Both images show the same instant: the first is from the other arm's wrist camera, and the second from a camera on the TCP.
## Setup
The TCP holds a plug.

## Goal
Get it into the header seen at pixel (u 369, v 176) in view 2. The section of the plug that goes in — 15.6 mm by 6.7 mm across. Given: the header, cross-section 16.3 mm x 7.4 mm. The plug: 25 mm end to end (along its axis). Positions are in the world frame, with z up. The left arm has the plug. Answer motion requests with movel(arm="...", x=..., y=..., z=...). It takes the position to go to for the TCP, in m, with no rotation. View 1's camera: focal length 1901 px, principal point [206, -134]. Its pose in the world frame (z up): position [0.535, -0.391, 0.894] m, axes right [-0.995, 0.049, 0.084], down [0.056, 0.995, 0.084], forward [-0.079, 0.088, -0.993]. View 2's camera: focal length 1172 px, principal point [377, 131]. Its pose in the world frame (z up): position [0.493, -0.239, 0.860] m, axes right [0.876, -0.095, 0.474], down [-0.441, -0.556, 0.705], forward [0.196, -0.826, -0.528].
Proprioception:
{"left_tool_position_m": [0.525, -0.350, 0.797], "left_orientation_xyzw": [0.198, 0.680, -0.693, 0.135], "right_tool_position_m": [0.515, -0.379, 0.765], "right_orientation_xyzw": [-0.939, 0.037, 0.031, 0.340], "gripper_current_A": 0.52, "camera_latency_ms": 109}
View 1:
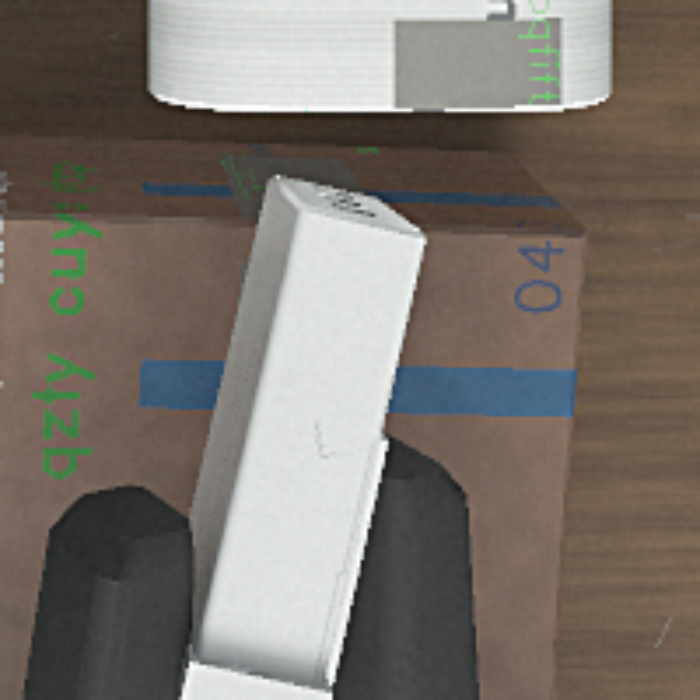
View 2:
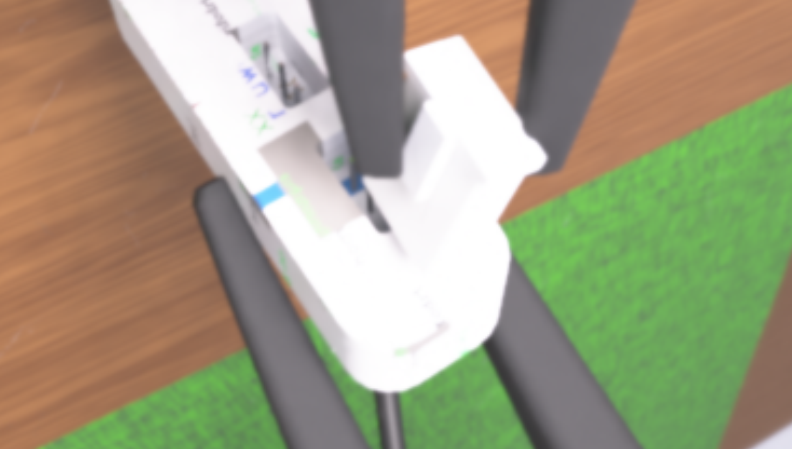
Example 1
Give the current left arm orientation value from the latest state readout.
[0.198, 0.680, -0.693, 0.135]
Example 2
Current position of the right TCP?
[0.515, -0.379, 0.765]
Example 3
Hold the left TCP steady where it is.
movel(arm="left", x=0.525, y=-0.350, z=0.797)
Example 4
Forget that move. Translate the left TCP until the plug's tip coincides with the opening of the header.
movel(arm="left", x=0.524, y=-0.355, z=0.785)
